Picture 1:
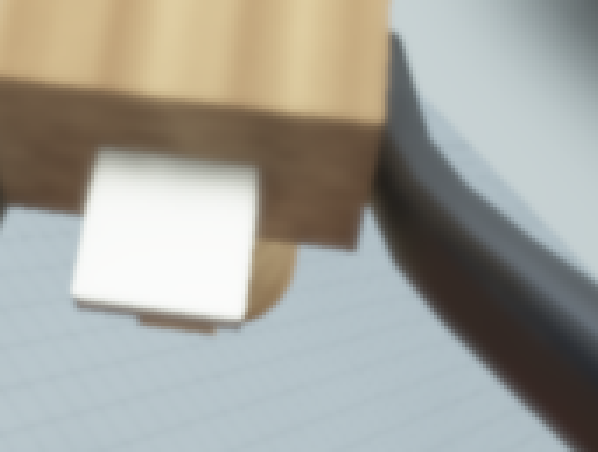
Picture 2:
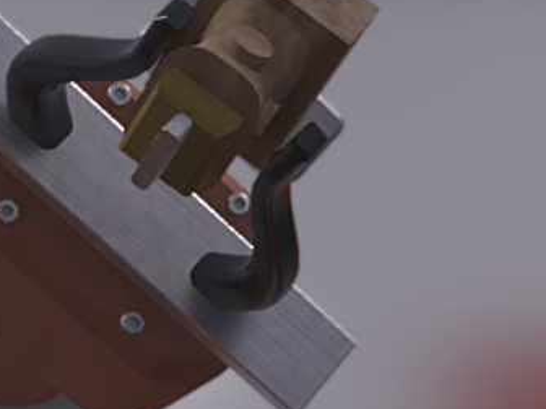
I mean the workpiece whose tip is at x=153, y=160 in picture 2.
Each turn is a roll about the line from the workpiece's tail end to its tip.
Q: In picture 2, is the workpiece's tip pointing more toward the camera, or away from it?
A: toward

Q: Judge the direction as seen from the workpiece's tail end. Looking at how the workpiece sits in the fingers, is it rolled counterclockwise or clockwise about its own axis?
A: clockwise

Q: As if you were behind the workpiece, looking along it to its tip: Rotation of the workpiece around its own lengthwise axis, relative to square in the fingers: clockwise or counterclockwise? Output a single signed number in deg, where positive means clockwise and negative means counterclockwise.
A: 8

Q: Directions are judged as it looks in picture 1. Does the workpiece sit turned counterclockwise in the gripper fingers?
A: no
